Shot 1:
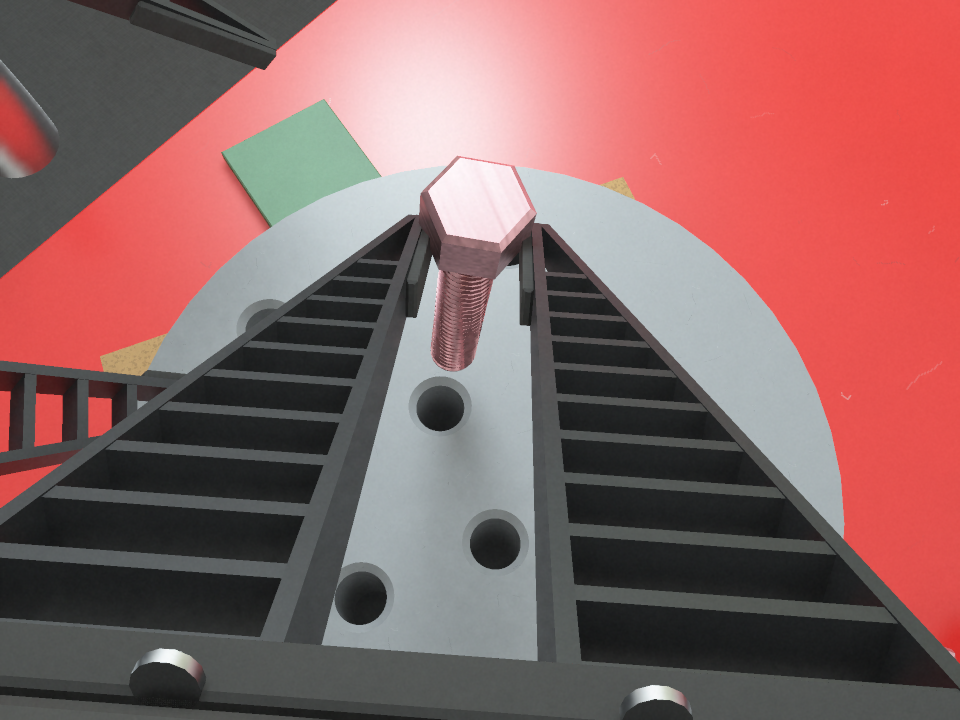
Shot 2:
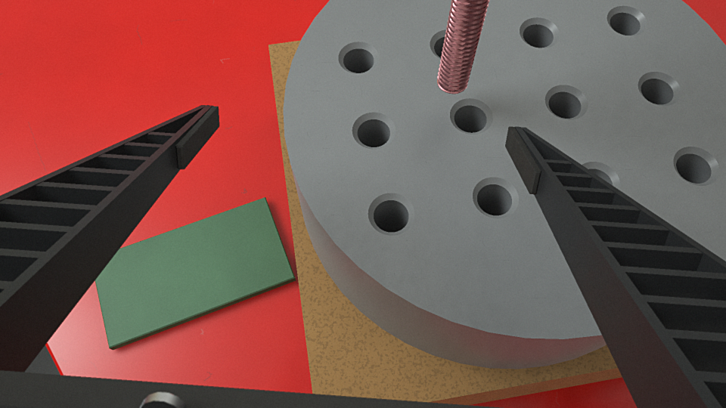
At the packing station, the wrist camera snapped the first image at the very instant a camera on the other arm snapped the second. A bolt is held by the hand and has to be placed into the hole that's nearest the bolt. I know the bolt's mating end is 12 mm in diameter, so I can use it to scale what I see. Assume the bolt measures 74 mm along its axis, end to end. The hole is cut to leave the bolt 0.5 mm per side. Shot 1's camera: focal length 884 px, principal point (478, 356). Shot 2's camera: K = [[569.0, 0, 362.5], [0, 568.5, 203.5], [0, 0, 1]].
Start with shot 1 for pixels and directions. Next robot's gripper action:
Swing the bolt's back end 4 degrees left, pivoting on its tip. Move the bolt 4.0 mm left and 10.0 mm closer to the camera. Then push it straight in.
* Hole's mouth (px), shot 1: (440, 405)
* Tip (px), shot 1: (452, 351)
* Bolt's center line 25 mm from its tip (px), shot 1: (459, 311)
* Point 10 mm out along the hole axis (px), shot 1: (439, 393)
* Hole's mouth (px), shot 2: (471, 116)
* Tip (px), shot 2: (452, 82)
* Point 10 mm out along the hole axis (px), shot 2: (475, 101)
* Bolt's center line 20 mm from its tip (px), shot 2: (460, 44)
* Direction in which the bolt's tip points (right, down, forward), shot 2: [-0.01, 0.49, 0.87]
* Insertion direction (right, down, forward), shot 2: [0.00, 0.42, 0.91]
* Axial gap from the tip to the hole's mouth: 14.2 mm
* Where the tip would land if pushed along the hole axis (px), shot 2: (447, 104)
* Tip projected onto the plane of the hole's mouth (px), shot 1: (453, 370)
